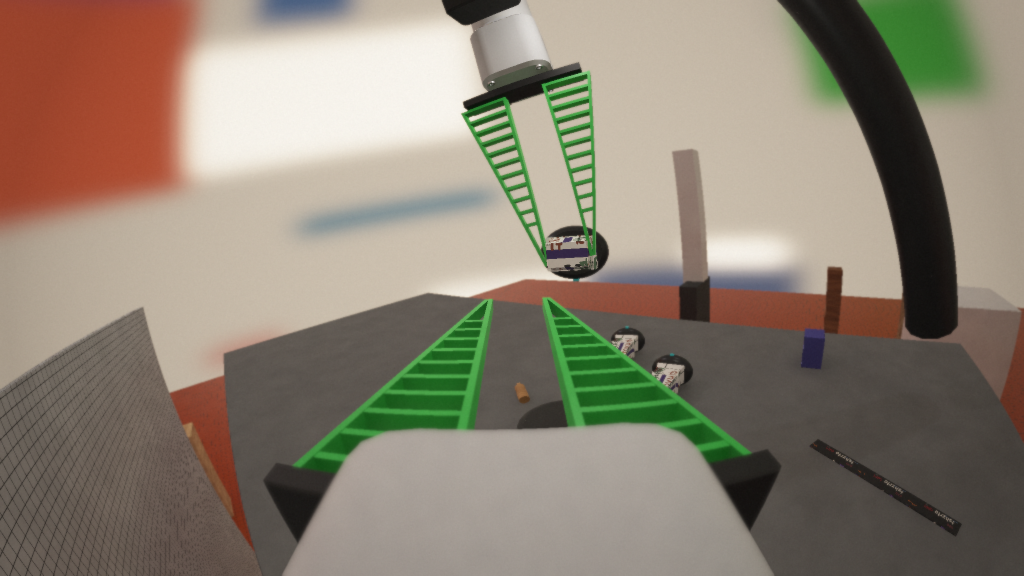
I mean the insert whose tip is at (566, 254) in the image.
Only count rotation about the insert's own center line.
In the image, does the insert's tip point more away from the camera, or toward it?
Toward

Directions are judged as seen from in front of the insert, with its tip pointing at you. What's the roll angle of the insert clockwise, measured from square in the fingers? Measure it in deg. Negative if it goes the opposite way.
+10

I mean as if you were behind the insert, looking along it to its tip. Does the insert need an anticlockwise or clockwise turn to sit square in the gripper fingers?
Clockwise

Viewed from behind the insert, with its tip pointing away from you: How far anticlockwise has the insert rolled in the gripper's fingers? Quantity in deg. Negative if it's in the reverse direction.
+10
